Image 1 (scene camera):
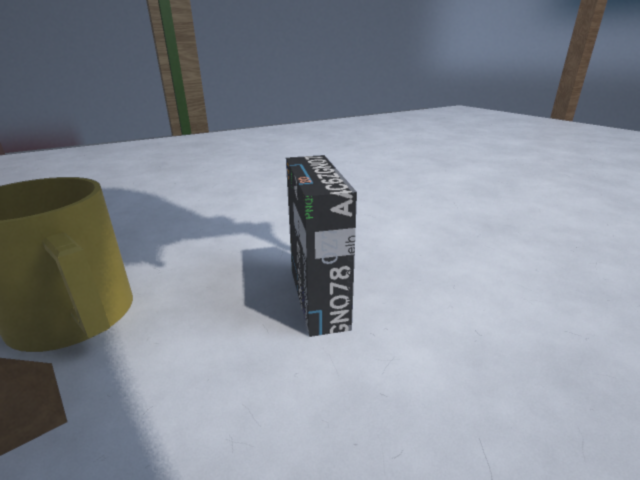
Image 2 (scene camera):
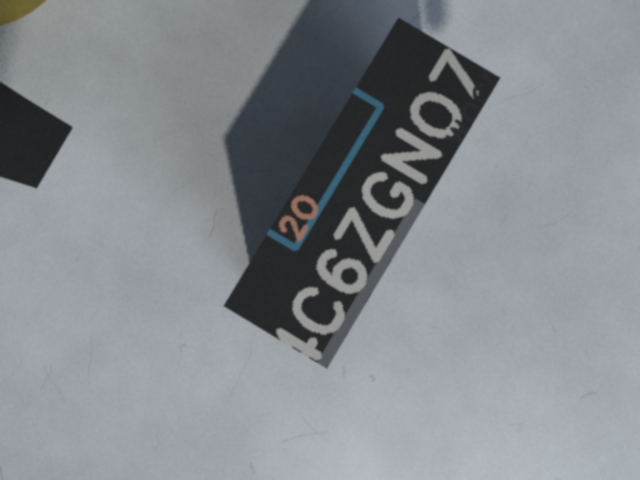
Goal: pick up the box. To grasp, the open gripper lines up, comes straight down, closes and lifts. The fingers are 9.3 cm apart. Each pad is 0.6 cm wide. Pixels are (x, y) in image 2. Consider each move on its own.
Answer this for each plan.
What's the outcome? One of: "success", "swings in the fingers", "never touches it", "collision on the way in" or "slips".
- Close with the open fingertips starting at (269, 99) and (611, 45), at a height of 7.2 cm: slips
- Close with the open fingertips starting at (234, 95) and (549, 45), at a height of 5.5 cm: slips
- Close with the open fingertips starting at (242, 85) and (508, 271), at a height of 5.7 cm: success
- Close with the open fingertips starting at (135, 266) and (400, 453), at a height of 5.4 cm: never touches it
